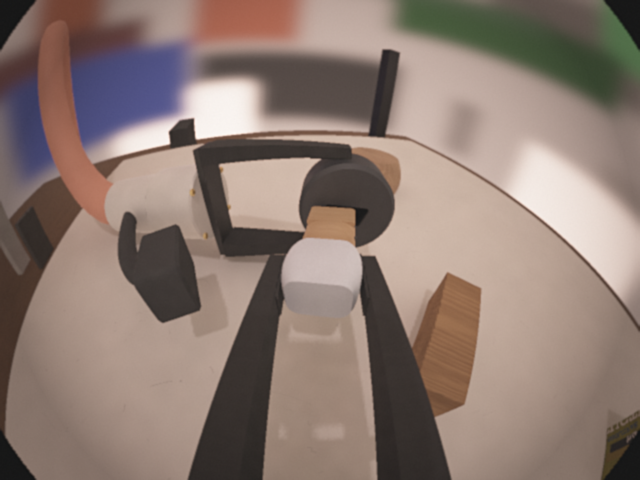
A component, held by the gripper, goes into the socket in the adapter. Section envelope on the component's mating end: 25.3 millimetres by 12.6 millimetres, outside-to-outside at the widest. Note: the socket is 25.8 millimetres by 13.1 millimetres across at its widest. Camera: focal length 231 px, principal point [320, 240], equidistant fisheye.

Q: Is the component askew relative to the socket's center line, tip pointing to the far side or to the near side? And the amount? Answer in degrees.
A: far side, 3°
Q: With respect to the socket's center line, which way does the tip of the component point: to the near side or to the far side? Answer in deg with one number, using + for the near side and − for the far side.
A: -3
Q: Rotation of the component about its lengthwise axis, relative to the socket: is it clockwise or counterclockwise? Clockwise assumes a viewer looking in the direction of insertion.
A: counterclockwise
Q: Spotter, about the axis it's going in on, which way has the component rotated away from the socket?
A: Counterclockwise
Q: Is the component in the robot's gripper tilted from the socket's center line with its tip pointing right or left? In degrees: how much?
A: right, 6°
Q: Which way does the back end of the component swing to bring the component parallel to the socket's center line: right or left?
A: right
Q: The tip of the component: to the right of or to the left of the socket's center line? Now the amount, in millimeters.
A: left, 8 mm
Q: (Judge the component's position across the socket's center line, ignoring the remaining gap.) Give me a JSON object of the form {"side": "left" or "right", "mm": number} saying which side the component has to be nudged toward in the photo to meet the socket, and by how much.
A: {"side": "right", "mm": 8}
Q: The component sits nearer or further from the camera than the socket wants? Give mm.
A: Nearer, 3 mm.
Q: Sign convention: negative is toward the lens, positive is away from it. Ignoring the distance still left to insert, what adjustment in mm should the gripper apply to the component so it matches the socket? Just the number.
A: 3
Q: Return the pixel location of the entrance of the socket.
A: [345, 216]
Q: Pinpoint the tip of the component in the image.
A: [333, 216]
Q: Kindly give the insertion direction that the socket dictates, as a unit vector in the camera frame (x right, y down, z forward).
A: [0.01, -0.59, 0.81]
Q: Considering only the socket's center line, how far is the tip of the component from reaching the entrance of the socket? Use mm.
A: 4 mm
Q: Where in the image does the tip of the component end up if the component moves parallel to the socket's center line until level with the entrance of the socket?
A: [332, 213]
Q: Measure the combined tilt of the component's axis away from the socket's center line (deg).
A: 7°
